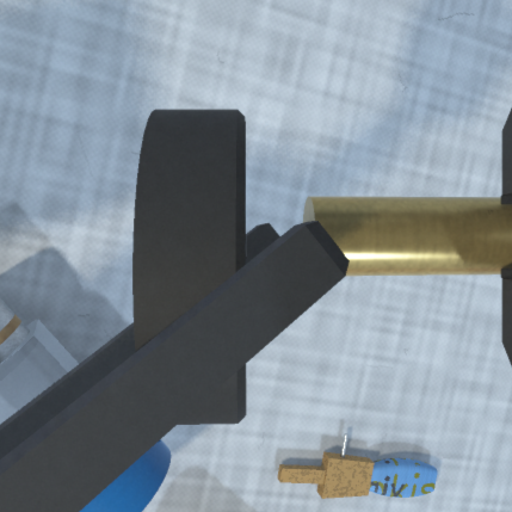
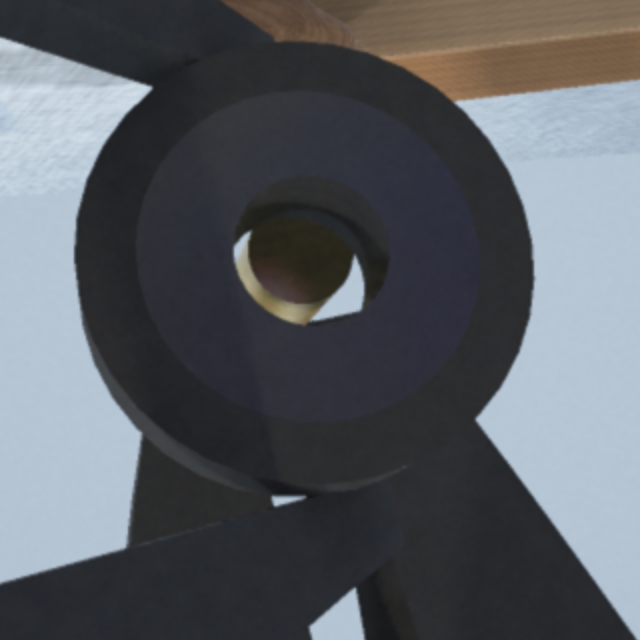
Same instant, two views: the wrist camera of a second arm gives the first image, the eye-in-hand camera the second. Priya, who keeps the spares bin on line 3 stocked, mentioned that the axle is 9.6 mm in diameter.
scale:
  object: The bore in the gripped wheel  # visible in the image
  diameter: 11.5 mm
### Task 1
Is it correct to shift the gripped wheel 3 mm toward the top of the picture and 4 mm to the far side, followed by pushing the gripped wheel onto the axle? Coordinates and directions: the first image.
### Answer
Not yet. Tilt the gripped wheel's tail end 4° to the near side, pivoting on its leading end. Then make that move, and guide it straight on.
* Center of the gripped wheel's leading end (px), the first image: x=245, y=264
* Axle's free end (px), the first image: x=308, y=236
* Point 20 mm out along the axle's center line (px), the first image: x=137, y=236
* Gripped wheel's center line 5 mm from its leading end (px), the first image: x=200, y=264
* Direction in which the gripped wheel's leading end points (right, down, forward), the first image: [1.00, 0.00, 0.05]
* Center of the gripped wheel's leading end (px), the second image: x=294, y=285
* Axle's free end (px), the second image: x=301, y=251
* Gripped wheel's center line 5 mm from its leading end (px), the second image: x=303, y=267
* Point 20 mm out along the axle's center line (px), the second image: x=348, y=183
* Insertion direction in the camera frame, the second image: [-0.20, 0.24, 0.95]
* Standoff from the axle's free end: 8 mm
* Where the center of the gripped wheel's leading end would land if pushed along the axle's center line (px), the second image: x=279, y=304
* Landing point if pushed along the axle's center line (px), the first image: x=314, y=263

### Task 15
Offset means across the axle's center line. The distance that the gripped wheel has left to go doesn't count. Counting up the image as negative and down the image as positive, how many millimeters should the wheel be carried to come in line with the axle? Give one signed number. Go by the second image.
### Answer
-5 mm

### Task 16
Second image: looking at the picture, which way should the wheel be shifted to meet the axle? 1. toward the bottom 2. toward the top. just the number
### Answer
2
